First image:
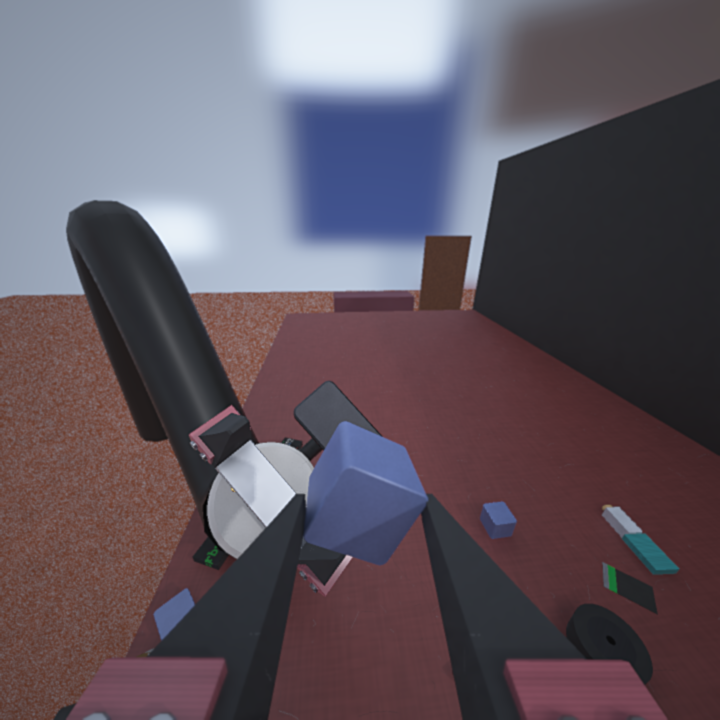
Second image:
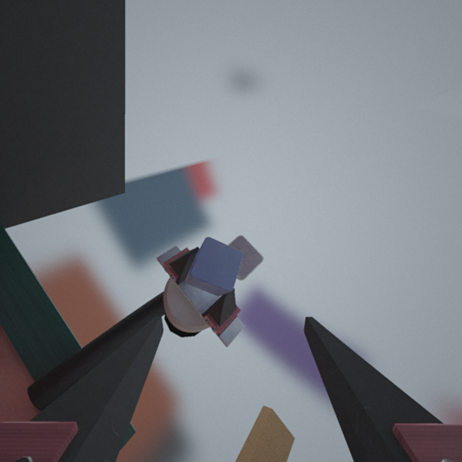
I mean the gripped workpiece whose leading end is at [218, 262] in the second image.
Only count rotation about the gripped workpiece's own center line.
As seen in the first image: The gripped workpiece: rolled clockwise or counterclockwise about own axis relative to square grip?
Clockwise
